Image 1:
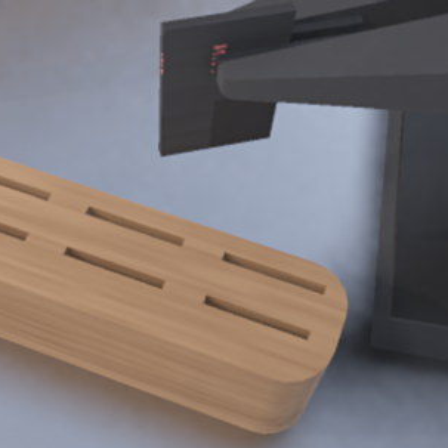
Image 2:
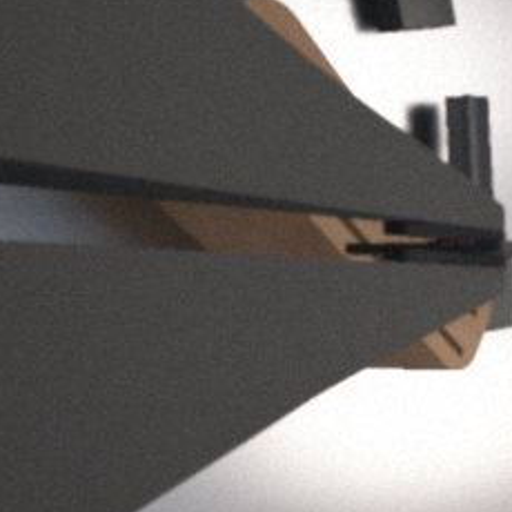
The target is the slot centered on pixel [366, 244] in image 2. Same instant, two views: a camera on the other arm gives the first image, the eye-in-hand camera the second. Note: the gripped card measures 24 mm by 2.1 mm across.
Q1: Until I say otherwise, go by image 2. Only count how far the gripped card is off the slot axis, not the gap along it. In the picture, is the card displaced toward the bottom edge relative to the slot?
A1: Yes

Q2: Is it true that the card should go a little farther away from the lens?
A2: Yes

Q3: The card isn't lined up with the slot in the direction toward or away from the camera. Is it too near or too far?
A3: Too near

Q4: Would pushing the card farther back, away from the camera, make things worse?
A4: No

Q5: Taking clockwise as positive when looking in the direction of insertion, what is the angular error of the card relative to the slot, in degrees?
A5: -35°
